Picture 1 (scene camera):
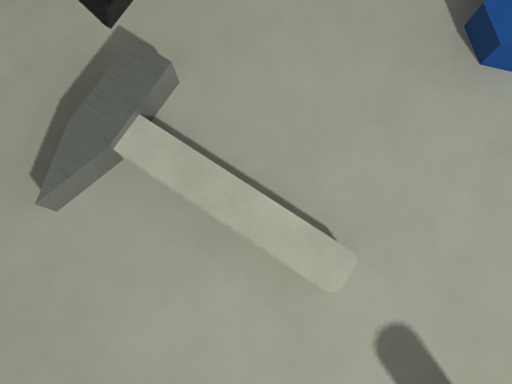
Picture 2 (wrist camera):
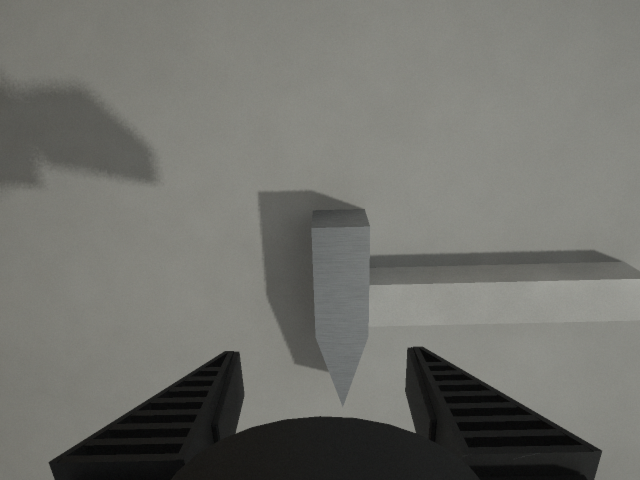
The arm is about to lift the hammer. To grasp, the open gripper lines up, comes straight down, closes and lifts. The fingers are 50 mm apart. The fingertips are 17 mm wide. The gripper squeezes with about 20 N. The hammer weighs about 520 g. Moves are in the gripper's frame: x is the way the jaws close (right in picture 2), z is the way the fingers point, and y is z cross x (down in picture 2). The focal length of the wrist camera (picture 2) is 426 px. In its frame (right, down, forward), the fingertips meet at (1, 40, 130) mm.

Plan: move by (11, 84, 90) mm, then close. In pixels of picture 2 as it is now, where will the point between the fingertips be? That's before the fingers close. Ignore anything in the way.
(345, 387)

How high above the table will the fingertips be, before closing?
15 mm

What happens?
It swings in the fingers, since they grip too far from its center of mass.

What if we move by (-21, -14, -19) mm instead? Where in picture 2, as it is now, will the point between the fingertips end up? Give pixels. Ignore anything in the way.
(238, 375)
